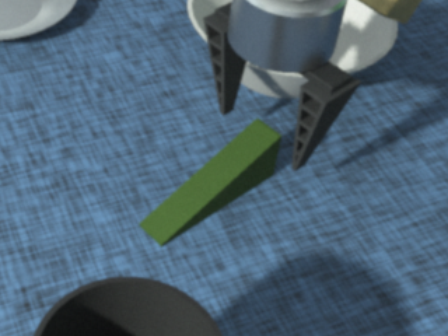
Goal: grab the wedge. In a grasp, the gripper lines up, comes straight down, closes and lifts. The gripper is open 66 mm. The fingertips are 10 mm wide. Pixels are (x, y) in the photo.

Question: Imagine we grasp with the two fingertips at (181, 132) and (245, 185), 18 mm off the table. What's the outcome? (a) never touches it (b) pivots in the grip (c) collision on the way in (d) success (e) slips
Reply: d
